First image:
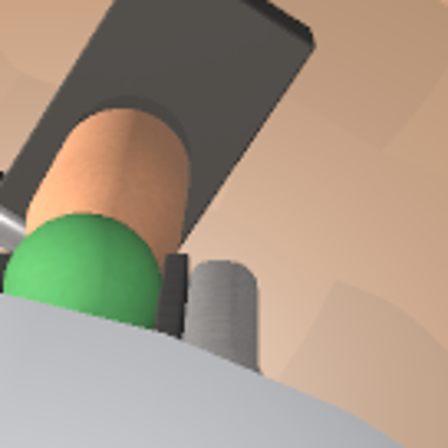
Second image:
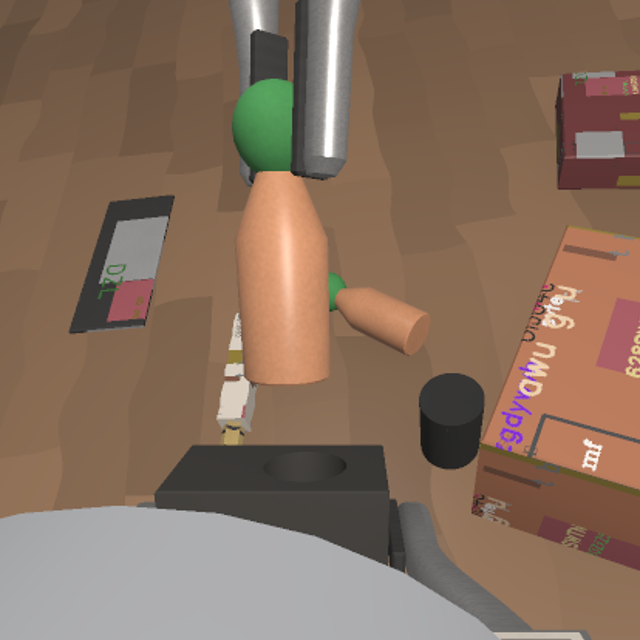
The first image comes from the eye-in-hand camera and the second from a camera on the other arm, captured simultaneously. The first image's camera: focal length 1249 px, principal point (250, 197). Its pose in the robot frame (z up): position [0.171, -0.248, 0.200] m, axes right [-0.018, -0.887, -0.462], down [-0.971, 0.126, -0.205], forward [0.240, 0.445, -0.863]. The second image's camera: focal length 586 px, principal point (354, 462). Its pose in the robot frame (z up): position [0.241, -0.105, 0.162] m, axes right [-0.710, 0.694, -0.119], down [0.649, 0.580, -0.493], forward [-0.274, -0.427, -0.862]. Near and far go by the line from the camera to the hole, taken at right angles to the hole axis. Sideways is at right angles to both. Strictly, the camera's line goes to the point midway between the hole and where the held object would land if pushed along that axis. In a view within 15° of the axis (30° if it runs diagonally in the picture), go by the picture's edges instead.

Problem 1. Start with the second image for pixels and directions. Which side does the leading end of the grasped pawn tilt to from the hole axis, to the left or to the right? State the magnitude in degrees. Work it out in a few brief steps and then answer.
Leading end at (287, 377)
30 mm back along its center line: (279, 200)
If it were straight, that would be at (280, 200)
The difference has a component of 0.5 px to the left
At about 6.04 px/mm, that's 0.5 / 6.04 = 0.1 mm
Its rear end leans asin(0.1 / 30) = 0° that way
So: 0°
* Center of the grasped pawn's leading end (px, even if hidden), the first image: (124, 171)
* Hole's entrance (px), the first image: (130, 154)
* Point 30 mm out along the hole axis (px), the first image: (105, 223)
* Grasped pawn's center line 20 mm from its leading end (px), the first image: (107, 222)
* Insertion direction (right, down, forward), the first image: [0.00, -0.29, 0.96]
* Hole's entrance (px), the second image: (305, 465)
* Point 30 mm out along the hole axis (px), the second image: (300, 309)
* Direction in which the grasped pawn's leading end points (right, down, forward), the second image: [0.00, 0.94, 0.35]
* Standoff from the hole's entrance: 17.8 mm
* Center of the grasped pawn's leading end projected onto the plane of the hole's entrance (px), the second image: (291, 466)
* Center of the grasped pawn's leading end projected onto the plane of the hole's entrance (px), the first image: (137, 136)
